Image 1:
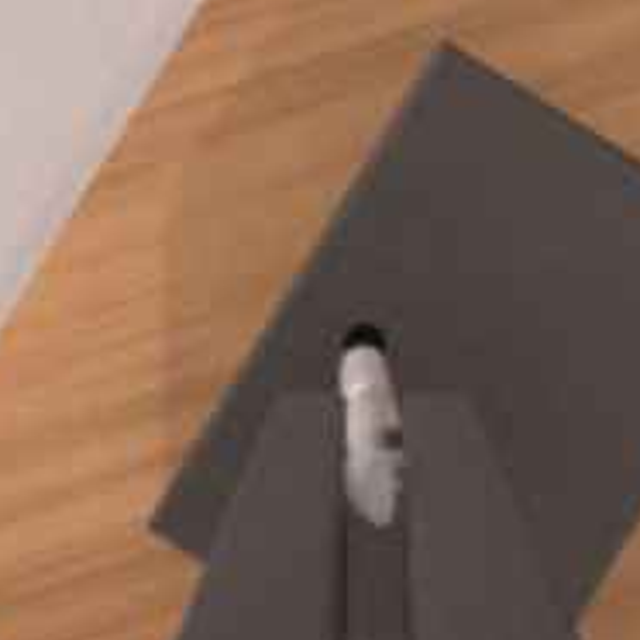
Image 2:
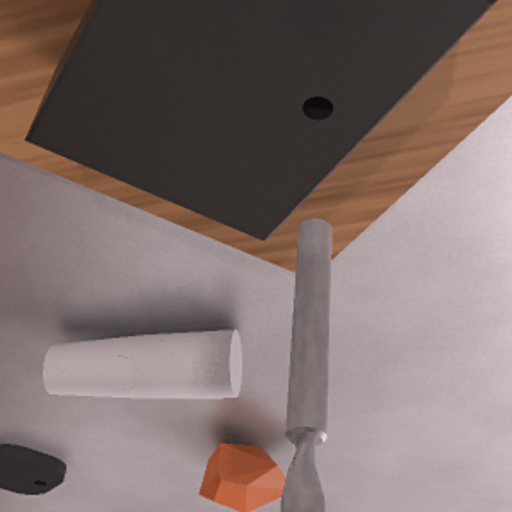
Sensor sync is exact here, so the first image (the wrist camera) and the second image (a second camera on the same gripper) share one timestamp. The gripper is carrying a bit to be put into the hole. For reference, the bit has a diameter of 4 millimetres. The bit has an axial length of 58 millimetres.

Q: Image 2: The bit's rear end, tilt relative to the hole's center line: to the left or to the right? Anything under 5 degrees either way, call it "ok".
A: ok
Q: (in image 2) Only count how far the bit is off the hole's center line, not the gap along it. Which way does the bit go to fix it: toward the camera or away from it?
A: Toward the camera, 1 mm.
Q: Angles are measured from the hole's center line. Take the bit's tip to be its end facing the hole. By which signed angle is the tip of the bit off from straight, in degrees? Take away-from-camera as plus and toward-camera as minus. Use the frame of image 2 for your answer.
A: -2°
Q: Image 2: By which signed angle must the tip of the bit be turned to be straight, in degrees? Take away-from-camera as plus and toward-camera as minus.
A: +2°
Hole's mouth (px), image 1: [364, 344]
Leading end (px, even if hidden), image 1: [363, 369]
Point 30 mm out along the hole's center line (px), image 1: [364, 395]
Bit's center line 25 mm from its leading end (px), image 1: [368, 409]
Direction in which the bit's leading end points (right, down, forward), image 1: [-0.02, 0.09, 1.00]
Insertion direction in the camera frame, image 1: [0.00, 0.06, 1.00]
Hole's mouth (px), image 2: [317, 108]
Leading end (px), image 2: [315, 226]
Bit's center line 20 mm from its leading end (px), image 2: [308, 382]
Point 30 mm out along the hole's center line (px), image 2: [313, 285]
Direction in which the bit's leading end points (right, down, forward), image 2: [0.04, -0.70, 0.71]
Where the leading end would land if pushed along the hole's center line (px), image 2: [318, 112]
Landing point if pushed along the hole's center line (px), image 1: [364, 337]
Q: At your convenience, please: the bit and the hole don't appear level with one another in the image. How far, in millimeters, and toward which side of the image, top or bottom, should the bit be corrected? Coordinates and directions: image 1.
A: Toward the bottom, 1 mm
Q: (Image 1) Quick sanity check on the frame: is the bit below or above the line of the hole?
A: Above
